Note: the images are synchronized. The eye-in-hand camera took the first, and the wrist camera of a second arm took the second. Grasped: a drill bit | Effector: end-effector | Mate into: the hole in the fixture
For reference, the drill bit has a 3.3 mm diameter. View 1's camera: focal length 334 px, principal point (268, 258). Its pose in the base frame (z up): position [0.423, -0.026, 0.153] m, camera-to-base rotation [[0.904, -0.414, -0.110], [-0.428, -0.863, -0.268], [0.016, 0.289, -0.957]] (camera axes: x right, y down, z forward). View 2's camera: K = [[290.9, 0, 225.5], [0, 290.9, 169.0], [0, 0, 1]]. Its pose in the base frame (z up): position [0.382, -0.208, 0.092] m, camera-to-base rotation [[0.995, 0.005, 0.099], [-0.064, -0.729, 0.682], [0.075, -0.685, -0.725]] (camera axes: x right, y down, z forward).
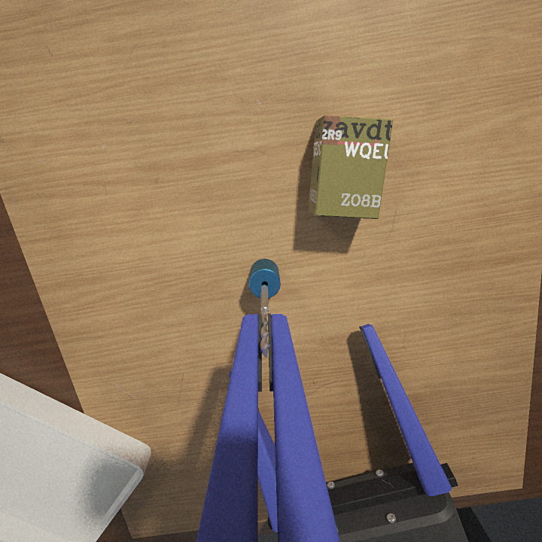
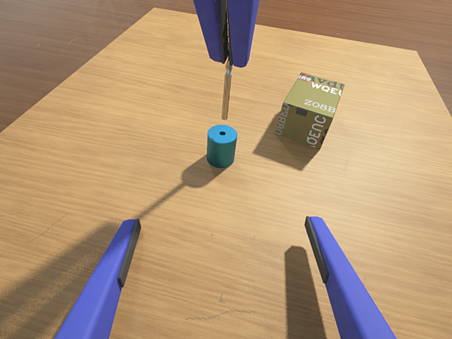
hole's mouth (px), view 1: (264, 284)
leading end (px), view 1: (264, 287)
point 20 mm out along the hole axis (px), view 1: (265, 299)
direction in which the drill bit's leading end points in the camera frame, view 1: [-0.02, -0.29, 0.96]
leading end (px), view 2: (224, 118)
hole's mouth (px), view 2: (222, 133)
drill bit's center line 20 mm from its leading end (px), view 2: (227, 85)
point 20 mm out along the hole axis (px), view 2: (225, 102)
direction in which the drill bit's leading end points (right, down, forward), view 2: [-0.08, 0.68, 0.72]
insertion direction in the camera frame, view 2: [-0.08, 0.68, 0.72]
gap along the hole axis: 9 mm
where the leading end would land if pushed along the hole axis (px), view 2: (223, 131)
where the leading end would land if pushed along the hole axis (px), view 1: (264, 281)
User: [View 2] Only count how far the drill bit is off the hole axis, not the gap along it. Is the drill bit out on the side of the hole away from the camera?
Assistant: Yes
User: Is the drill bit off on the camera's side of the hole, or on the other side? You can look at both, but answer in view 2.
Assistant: the other side
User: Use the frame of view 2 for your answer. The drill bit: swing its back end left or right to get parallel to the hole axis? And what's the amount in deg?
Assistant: 0.0°
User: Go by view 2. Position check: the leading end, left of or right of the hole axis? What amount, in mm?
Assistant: 0 mm
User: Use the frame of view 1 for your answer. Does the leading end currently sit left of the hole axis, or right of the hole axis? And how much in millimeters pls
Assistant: 0 mm
